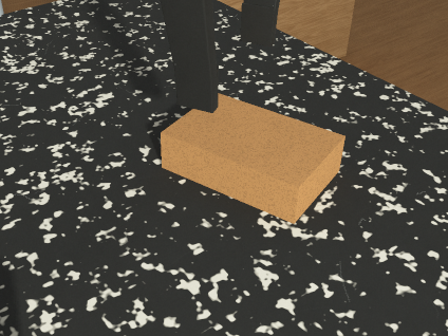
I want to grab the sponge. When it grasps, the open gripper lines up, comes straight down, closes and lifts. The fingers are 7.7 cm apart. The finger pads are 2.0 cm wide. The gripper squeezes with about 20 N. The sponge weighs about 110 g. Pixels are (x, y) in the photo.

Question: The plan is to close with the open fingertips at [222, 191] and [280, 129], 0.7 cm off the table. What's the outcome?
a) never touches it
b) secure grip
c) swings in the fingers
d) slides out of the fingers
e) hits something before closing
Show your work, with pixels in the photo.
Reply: Way in: clear.
The fingers overlap it by 1.9 cm from their tips.
Width at the pads: 6.0 cm
Once gripped, the pads press on it head-on.
Weight: about 110 g
Center of mass: [251, 152], 0.1 cm horizontally from the middle of where it's gripped
The pads can hold that.
Answer: b
